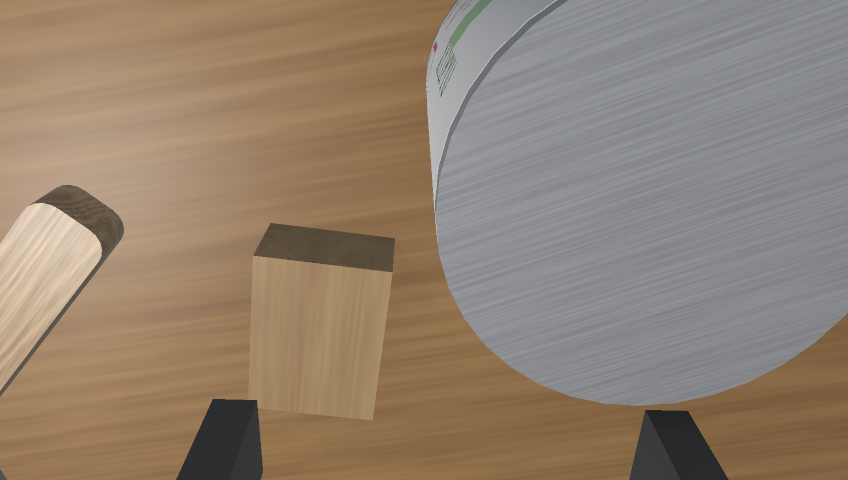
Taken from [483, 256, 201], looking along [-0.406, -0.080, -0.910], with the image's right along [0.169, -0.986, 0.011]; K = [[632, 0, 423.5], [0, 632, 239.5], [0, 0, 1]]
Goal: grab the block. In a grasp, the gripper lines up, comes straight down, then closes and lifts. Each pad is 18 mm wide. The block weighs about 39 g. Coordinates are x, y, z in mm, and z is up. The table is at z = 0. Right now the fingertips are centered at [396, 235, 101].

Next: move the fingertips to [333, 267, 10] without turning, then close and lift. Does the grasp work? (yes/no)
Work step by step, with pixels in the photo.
Open fingertips: [217, 382] and [423, 388]
Their height above the table: 10 mm
Way in: clear.
The fingers overlap it by 16 mm from their tips.
Width at the pads: 43 mm
Once gripped, the pads press on it head-on.
Weight: about 39 g
Center of mass: [321, 322], 27 mm horizontally from the middle of where it's gripped
The pads can hold that.
Answer: yes
